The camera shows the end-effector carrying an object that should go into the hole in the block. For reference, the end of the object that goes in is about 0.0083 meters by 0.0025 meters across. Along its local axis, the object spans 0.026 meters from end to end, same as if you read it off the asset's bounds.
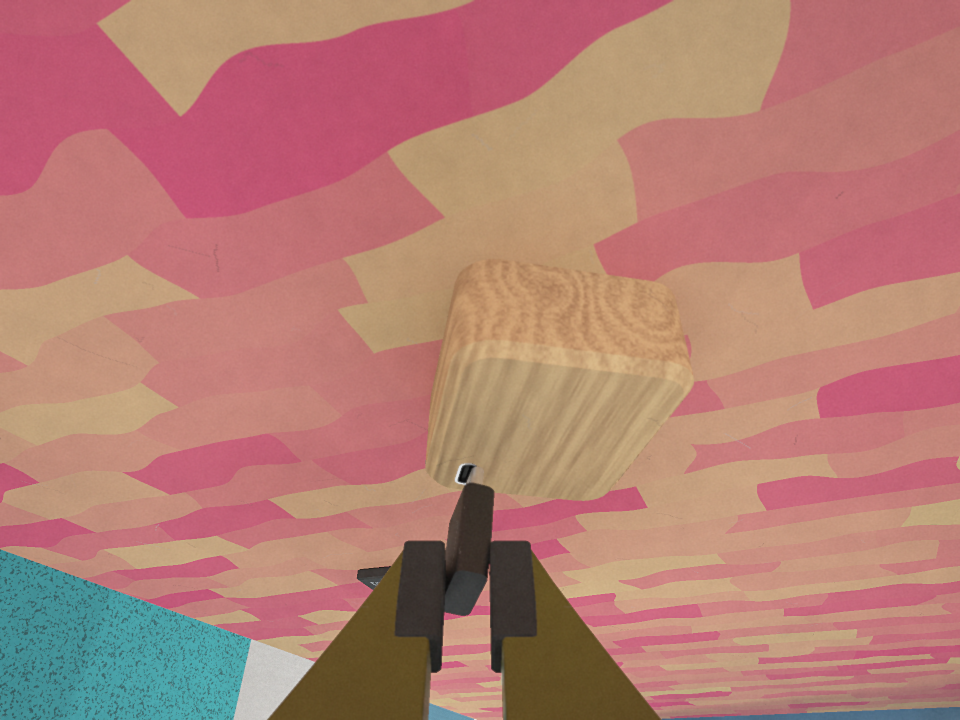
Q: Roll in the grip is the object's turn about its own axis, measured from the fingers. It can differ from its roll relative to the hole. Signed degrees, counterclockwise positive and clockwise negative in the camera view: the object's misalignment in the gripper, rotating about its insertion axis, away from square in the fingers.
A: -15.3°
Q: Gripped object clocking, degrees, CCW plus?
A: -15.3°
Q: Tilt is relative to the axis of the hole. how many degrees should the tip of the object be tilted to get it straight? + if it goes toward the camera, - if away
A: +14.3°
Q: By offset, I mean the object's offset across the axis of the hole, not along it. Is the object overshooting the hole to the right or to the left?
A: right
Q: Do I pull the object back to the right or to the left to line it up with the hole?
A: left
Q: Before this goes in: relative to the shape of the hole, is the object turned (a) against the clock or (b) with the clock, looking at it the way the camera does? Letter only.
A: b
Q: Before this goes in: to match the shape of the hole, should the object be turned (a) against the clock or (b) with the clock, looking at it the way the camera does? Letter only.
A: a
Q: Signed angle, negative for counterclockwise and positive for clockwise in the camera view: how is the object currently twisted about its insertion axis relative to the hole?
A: 4.5°
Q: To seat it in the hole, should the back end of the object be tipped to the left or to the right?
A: right
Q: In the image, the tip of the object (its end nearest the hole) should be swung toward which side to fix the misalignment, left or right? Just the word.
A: left
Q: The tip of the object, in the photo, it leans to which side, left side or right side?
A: right
